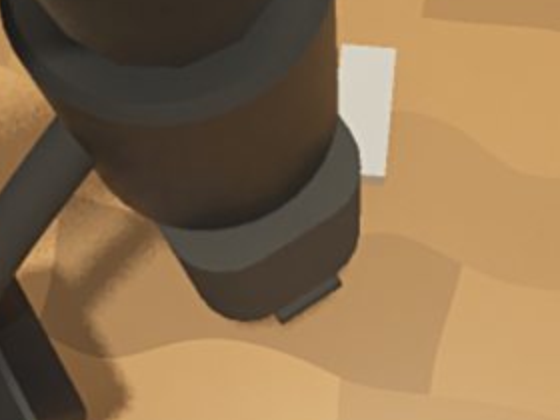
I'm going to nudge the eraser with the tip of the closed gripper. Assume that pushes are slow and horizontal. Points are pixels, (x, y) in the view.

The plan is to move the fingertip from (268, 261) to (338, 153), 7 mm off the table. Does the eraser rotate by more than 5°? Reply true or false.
false
